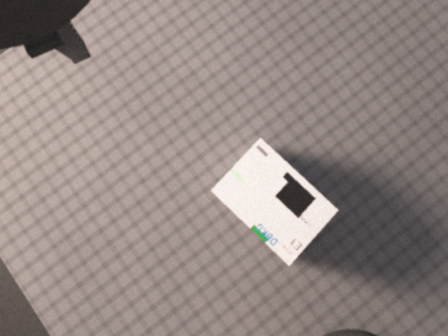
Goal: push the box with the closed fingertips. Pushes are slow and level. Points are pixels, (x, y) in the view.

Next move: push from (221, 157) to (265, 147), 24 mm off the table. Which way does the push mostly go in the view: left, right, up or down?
right

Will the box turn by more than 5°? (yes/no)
yes
